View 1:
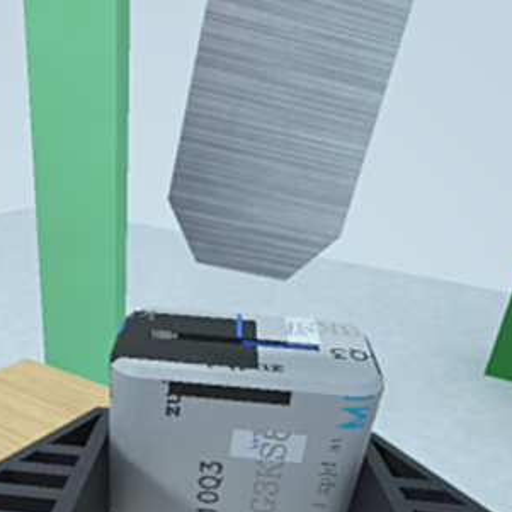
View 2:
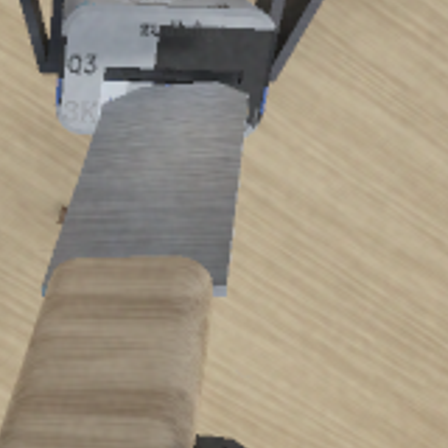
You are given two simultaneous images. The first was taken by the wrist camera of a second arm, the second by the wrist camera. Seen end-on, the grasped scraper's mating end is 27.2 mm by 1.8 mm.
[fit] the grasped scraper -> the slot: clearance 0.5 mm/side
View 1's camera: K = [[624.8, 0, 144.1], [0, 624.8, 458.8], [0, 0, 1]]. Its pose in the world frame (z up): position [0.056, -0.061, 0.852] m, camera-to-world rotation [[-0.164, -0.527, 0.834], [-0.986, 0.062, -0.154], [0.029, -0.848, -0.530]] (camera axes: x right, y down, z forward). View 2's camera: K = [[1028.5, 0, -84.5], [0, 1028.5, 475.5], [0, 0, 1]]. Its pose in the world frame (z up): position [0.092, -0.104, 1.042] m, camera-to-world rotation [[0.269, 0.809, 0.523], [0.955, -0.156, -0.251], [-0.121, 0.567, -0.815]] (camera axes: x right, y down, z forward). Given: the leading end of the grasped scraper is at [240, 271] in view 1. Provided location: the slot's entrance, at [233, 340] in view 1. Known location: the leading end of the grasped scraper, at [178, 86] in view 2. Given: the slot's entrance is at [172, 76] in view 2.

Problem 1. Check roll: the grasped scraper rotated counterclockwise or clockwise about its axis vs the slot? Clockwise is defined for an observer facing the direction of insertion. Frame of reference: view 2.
counterclockwise
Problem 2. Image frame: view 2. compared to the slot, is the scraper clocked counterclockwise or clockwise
counterclockwise
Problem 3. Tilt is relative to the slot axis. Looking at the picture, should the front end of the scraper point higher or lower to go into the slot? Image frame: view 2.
lower
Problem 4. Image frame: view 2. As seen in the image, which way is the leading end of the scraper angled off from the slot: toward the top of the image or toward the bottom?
top
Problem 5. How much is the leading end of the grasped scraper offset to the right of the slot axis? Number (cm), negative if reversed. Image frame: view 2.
0.03
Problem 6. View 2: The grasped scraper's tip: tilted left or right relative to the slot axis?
right
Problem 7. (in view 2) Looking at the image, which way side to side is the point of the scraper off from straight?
Right
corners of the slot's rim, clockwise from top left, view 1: [151, 330], [318, 343], [319, 351], [149, 337]
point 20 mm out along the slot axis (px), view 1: [249, 217]
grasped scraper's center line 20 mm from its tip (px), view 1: [276, 131]
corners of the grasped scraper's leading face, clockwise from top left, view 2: [141, 86], [216, 81], [216, 86], [141, 91]
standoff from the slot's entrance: 1.17 cm
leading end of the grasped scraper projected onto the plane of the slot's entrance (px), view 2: [173, 76]
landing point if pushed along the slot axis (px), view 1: [232, 340]
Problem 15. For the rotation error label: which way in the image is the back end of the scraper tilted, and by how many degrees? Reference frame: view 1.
Right, 7.4°
